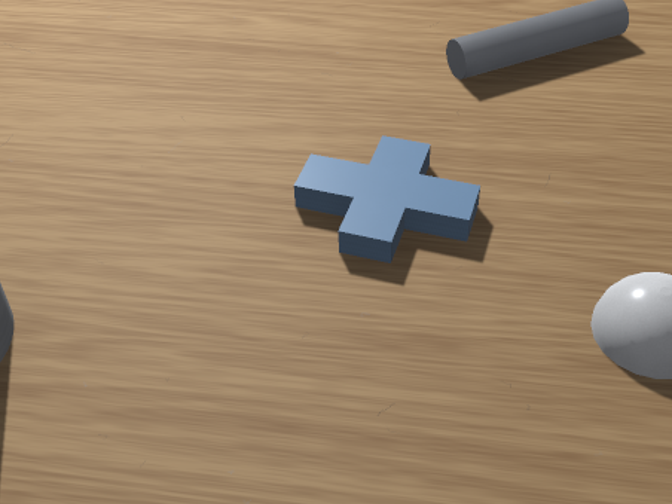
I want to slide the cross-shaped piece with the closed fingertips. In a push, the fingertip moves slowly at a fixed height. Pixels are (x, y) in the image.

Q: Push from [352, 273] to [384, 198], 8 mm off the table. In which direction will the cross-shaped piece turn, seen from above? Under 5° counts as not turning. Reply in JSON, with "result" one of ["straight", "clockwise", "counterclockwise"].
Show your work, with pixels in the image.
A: In the image, it goes mostly up.
The center of mass is at [386, 196].
The push's line passes through the center of mass.
Pushing up, through the center of mass, slides it with almost no turn.
Answer: {"result": "straight"}
